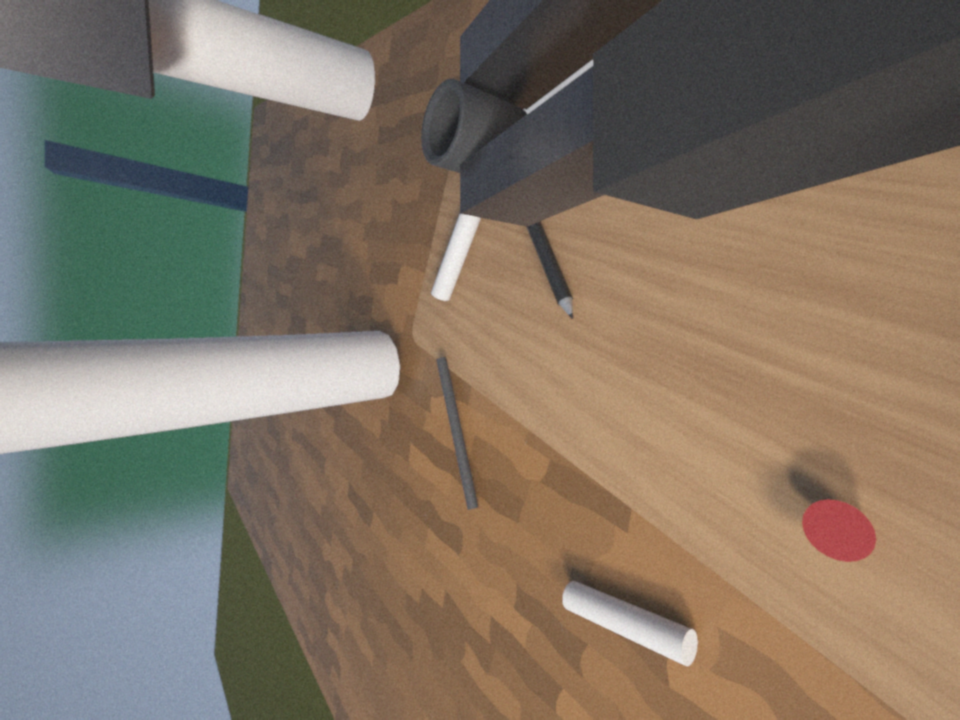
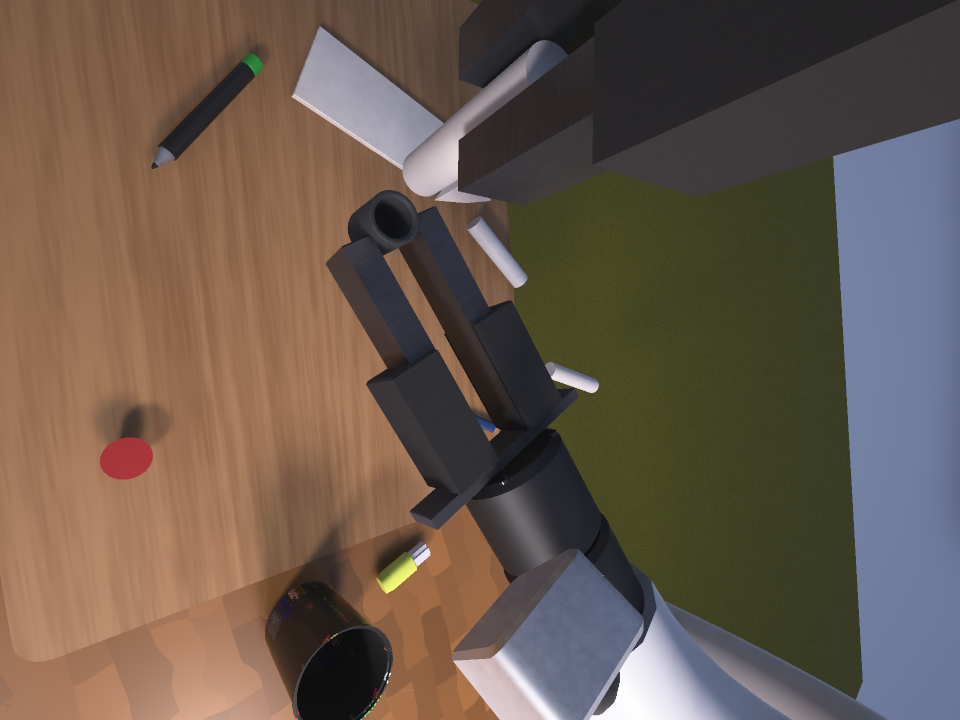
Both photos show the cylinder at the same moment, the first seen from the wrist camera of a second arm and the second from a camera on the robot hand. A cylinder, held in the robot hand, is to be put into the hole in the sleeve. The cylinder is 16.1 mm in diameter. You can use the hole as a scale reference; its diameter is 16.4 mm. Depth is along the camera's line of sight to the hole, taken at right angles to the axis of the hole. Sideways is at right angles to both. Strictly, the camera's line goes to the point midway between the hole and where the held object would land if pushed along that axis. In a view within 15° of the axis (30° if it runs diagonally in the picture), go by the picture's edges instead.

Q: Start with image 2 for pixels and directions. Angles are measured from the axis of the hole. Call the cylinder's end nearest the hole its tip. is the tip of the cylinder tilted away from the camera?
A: yes

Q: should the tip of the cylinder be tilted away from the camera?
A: no

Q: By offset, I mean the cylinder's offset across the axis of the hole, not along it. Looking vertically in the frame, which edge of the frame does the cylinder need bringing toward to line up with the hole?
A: The bottom edge

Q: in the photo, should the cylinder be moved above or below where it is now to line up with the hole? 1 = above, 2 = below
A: 2

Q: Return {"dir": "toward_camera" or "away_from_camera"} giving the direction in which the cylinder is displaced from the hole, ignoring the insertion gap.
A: {"dir": "away_from_camera"}

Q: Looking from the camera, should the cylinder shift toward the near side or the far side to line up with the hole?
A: Near side

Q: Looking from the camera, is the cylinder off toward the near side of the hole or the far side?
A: Far side
